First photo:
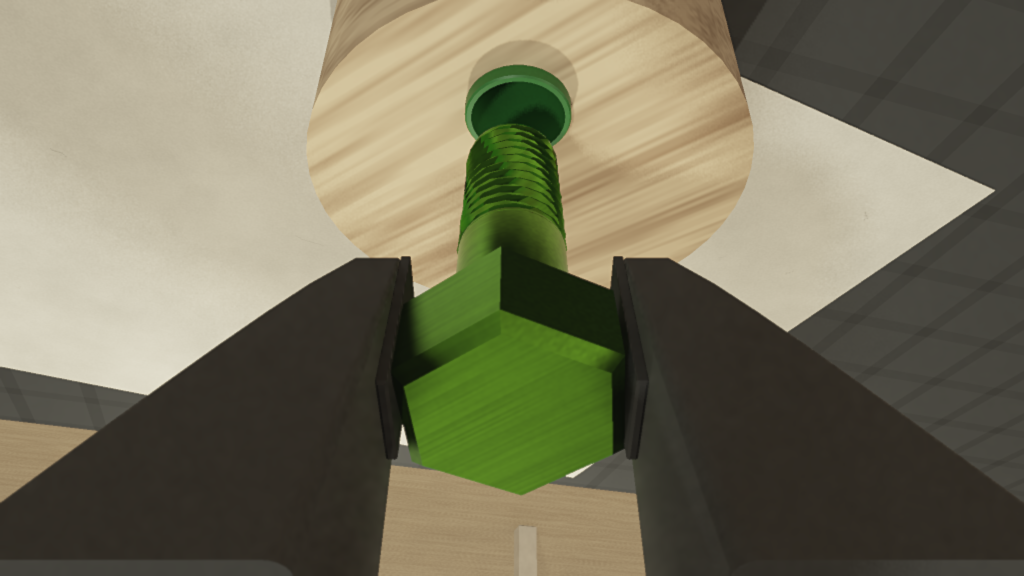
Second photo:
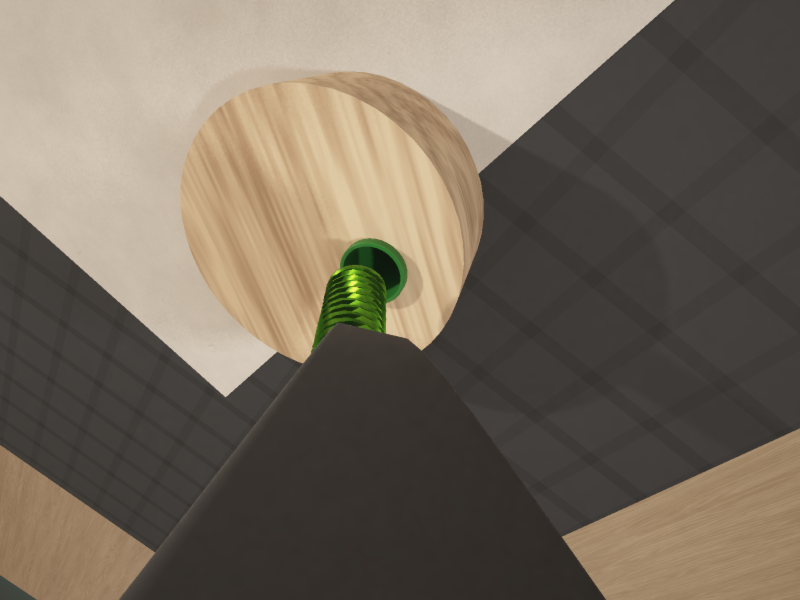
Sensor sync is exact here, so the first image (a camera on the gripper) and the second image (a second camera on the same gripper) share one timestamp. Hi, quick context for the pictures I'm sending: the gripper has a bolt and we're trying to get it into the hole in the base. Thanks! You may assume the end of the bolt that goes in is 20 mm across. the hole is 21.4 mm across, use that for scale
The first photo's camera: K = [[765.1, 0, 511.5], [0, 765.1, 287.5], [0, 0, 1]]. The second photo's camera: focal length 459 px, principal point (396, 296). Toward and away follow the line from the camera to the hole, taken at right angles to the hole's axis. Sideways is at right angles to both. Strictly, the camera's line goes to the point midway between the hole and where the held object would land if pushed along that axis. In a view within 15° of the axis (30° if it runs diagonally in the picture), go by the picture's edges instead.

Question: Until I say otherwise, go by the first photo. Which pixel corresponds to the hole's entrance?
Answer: (518, 119)
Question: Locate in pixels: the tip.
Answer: (512, 163)
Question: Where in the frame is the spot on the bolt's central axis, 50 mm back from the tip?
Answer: (512, 304)
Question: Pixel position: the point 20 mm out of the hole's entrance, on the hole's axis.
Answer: (518, 184)
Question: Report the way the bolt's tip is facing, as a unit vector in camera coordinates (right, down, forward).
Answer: [0.00, -0.59, 0.80]
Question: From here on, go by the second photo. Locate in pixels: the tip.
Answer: (356, 289)
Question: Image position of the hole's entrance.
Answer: (371, 274)
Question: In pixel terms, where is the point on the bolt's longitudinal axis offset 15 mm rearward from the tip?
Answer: (353, 318)
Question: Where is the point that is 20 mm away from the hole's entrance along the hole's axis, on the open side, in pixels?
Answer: (349, 302)
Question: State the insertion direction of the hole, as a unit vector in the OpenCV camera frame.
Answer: [0.30, -0.48, 0.83]
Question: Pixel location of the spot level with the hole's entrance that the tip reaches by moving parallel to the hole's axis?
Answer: (371, 271)
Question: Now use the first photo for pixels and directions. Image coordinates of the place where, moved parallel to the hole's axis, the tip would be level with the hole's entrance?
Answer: (512, 120)
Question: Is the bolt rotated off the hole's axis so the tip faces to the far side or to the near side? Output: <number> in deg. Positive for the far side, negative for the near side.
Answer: +18
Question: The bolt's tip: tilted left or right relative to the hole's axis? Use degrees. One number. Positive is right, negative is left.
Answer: 0
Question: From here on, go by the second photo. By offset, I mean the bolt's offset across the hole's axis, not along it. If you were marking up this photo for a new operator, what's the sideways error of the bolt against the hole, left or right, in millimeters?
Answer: Left, 0.8 mm
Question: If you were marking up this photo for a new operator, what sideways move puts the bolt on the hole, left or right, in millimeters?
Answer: Right, 0.8 mm
